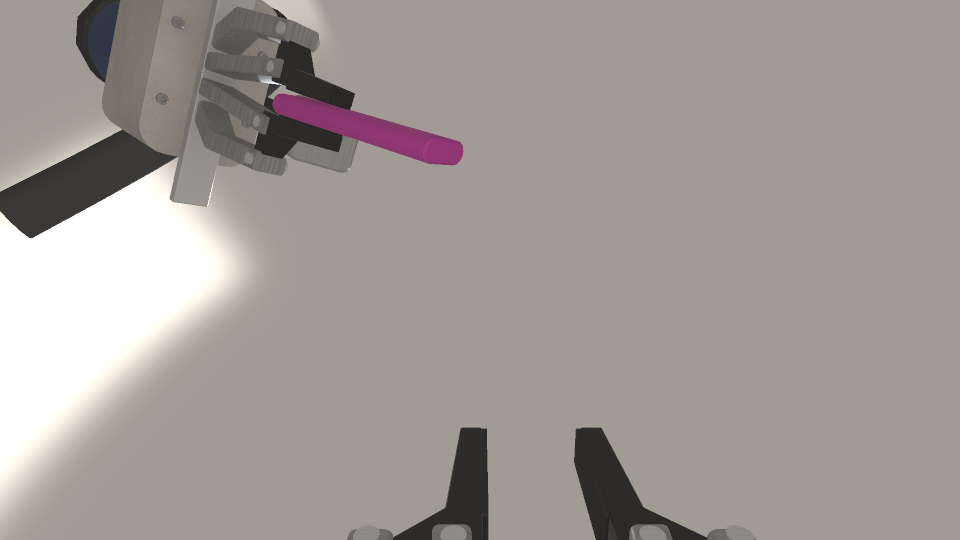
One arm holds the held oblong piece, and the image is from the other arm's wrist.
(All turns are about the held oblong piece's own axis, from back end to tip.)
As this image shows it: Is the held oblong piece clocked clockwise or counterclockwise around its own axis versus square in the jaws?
counterclockwise
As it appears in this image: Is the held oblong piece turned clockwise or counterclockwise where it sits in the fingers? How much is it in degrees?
9 degrees counterclockwise
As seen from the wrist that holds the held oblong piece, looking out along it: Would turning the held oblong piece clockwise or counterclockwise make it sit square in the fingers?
counterclockwise
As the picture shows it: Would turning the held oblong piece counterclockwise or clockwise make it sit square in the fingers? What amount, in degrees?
9 degrees clockwise
